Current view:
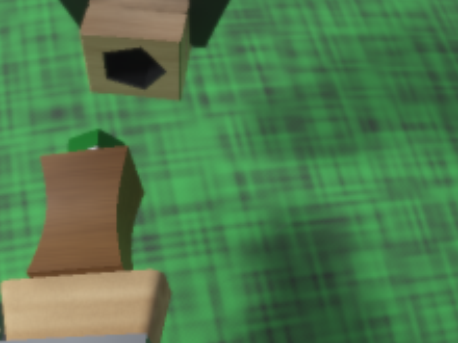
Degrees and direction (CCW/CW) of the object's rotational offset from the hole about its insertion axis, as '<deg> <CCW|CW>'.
8 CCW
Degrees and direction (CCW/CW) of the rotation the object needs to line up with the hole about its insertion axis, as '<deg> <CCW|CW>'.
8 CW
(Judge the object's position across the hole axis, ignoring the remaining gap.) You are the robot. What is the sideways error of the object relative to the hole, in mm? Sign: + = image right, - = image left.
-4 mm
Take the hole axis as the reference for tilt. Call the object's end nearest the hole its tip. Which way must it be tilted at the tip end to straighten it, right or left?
right
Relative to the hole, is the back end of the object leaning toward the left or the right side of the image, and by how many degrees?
Toward the right side, 7 degrees
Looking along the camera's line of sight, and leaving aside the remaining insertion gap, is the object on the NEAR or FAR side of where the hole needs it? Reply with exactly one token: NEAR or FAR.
FAR
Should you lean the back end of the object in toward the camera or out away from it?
away
